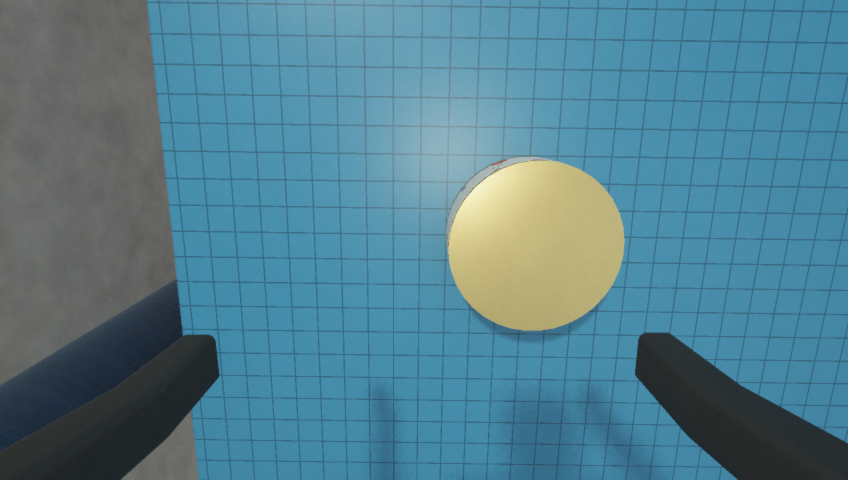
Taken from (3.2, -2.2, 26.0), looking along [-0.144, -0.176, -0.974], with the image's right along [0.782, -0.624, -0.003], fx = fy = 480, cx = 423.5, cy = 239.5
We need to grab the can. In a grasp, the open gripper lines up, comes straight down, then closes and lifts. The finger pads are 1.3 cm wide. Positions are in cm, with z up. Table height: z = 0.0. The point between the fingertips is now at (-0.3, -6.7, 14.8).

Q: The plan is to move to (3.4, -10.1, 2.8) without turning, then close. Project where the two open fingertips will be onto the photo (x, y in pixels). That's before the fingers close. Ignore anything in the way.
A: (420, 251) and (634, 250)

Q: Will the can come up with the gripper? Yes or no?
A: Yes
